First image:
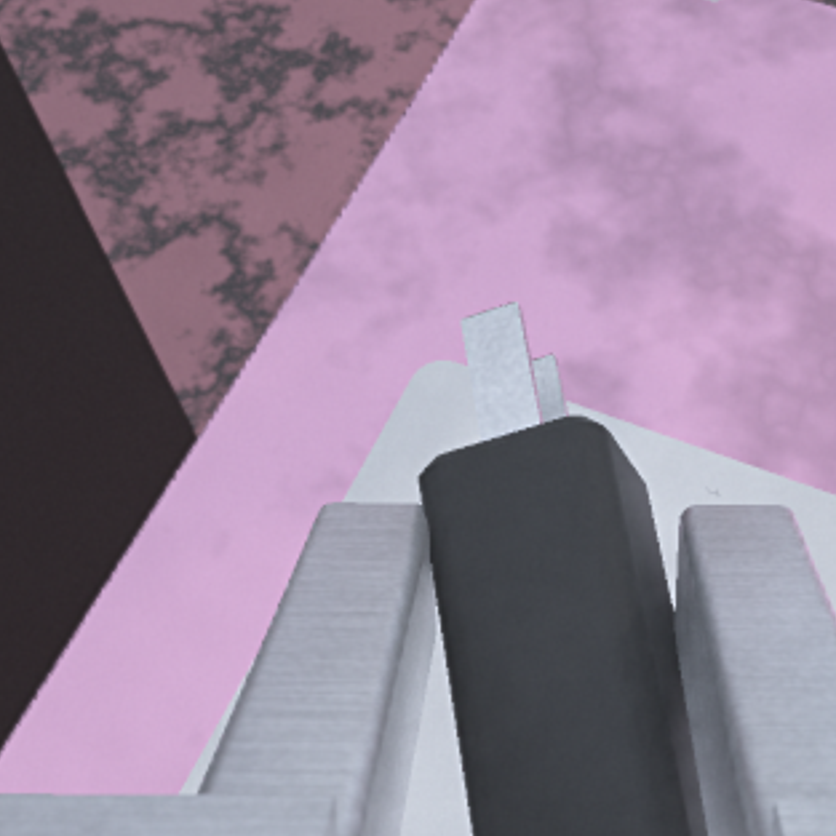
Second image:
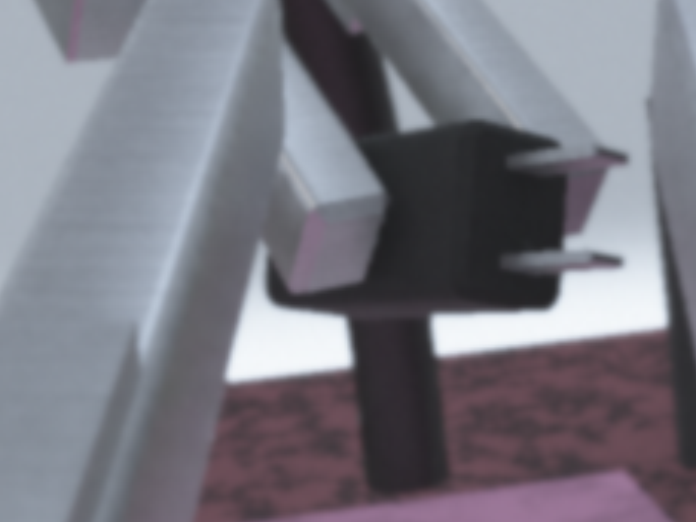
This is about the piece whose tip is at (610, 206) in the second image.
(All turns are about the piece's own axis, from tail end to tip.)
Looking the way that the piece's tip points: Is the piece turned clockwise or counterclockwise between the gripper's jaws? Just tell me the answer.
Counterclockwise

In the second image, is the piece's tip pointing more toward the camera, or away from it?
Toward

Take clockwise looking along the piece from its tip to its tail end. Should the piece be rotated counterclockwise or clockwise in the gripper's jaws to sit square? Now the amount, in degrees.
18° counterclockwise
